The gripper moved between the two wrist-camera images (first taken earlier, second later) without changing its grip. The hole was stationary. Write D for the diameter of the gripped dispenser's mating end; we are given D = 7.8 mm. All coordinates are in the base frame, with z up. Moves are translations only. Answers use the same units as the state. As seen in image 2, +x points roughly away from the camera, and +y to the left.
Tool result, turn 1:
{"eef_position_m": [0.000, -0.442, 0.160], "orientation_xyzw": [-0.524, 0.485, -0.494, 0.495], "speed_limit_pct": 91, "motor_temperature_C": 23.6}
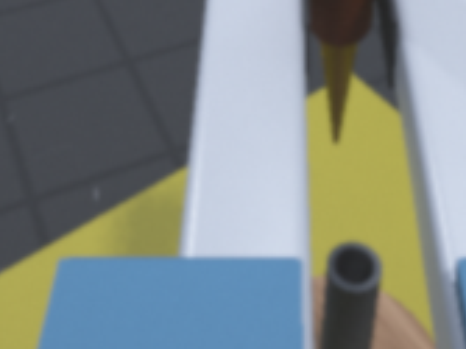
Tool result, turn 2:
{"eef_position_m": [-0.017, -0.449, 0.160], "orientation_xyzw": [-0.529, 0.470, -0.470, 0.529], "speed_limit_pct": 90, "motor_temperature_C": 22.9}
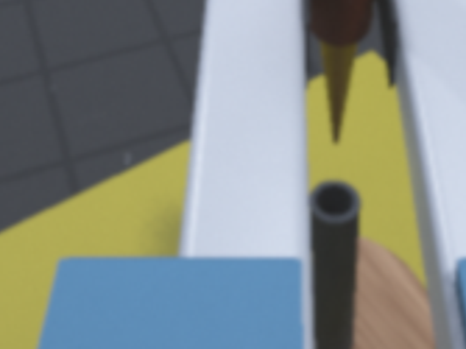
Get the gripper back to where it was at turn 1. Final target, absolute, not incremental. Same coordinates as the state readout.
[0.000, -0.442, 0.160]
